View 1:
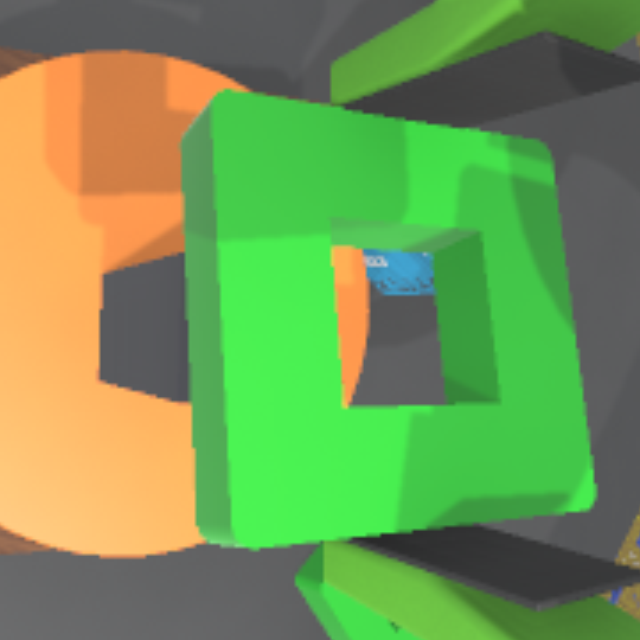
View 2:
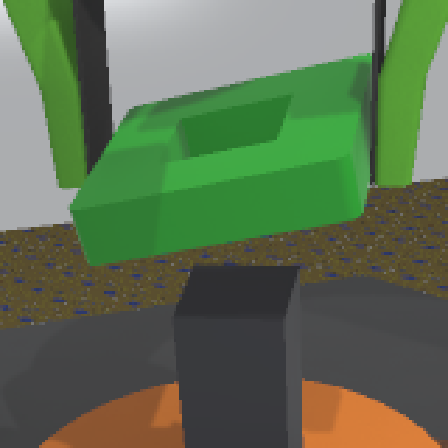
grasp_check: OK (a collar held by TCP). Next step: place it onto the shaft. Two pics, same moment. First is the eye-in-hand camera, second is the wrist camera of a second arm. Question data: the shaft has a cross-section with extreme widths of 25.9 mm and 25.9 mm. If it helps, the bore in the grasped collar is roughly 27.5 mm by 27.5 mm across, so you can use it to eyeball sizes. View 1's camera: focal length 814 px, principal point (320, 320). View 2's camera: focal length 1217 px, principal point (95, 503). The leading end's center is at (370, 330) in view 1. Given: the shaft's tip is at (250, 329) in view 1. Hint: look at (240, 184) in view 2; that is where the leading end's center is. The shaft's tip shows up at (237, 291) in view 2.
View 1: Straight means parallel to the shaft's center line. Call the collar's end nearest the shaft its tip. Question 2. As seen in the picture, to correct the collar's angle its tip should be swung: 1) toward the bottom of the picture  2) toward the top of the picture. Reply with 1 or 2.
2
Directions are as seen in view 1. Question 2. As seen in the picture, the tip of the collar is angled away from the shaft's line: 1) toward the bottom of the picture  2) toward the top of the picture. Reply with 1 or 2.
1
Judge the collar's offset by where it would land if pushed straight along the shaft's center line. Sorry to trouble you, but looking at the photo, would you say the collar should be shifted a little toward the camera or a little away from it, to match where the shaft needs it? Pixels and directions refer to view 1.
toward
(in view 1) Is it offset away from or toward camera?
Away
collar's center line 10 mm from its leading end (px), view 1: (403, 317)
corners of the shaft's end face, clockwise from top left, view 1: (182, 252), (316, 261), (312, 401), (177, 403)
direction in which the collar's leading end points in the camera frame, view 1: [-0.46, 0.20, 0.87]
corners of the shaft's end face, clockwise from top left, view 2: (194, 264), (299, 266), (284, 320), (172, 317)
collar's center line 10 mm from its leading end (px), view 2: (230, 144)
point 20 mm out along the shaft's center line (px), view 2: (232, 212)
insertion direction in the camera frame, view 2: [0.12, 0.78, 0.61]
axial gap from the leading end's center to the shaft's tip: 21 mm
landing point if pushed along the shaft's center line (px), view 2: (244, 266)
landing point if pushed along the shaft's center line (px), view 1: (311, 329)
